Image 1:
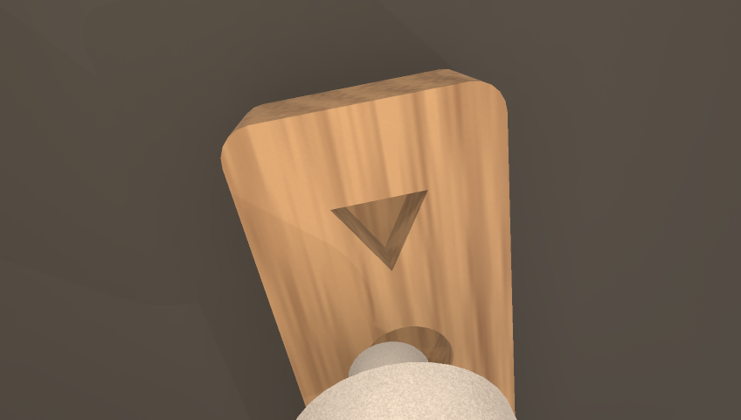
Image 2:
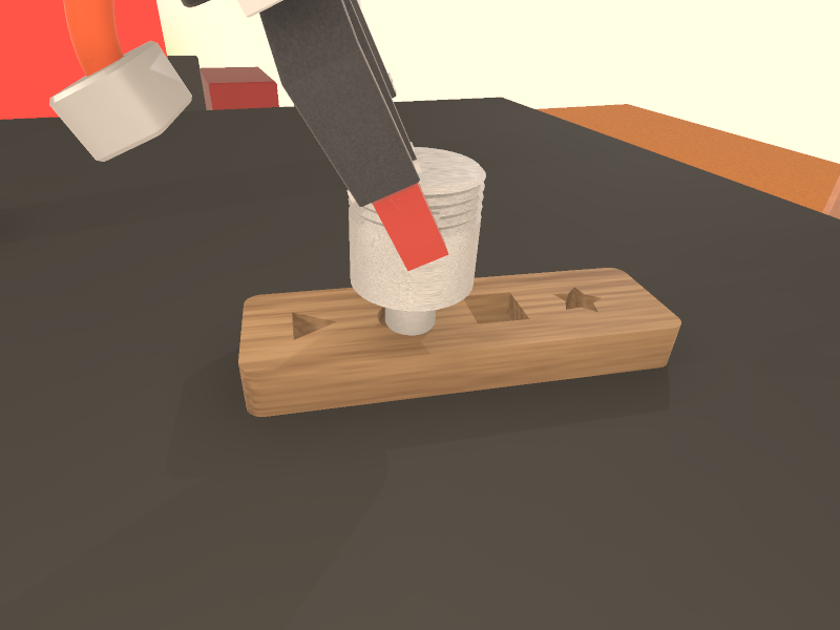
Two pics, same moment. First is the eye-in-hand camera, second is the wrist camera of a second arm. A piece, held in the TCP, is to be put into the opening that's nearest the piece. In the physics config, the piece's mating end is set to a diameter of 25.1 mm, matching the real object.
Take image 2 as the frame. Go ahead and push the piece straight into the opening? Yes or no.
No. Shift the piece 0.27 cm left and 0.60 cm to the far side. Then slide it straight in.
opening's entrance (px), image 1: (408, 362)
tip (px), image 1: (388, 371)
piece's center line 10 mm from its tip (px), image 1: (393, 399)
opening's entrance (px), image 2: (404, 315)
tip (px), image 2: (410, 321)
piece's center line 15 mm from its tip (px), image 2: (411, 295)
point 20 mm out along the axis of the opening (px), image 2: (405, 281)
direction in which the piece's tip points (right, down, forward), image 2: [-0.05, 0.84, 0.55]
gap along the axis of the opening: 0.03 cm
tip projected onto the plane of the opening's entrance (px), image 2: (410, 322)
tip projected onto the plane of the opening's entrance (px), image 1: (388, 370)
